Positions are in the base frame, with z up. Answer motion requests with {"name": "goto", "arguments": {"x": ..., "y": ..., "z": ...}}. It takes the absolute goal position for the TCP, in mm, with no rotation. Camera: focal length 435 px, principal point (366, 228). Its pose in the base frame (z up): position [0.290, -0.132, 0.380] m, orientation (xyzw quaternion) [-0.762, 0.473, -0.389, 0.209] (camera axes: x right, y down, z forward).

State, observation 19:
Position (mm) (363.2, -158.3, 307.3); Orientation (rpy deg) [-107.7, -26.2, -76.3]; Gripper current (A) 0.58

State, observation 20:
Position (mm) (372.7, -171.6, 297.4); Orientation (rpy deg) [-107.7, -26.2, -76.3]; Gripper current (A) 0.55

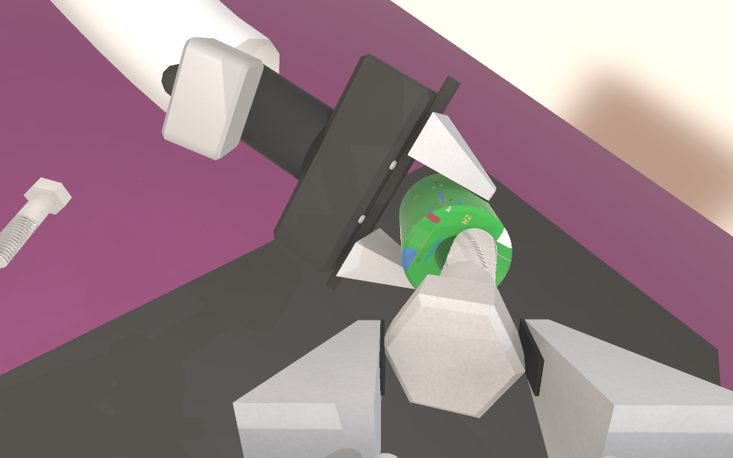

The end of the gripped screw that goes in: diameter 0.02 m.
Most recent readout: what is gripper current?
0.55 A
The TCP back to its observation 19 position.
{"name": "goto", "arguments": {"x": 363.2, "y": -158.3, "z": 307.3}}
